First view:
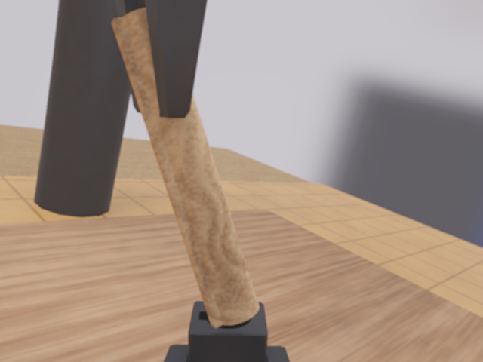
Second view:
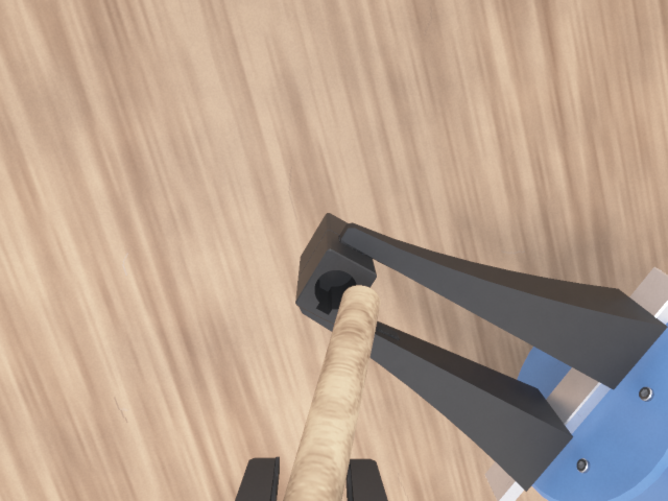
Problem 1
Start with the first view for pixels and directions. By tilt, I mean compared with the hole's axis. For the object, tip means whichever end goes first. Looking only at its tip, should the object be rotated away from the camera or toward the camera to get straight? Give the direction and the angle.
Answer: Away from the camera, 3°
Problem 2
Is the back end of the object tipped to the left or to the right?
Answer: left
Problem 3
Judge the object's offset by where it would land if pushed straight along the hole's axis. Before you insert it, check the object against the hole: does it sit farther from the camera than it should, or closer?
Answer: Closer
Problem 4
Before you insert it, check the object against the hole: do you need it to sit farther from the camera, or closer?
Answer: Farther
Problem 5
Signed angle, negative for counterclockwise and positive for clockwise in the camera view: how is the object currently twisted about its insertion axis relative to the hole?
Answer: -29°
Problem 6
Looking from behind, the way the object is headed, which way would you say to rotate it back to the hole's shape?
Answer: Clockwise.
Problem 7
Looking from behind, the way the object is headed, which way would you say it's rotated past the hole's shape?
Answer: Counterclockwise.
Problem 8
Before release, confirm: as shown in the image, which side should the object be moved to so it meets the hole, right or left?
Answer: Left
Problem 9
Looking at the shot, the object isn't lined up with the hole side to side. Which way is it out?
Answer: Right
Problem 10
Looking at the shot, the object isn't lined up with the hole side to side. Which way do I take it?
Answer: Left
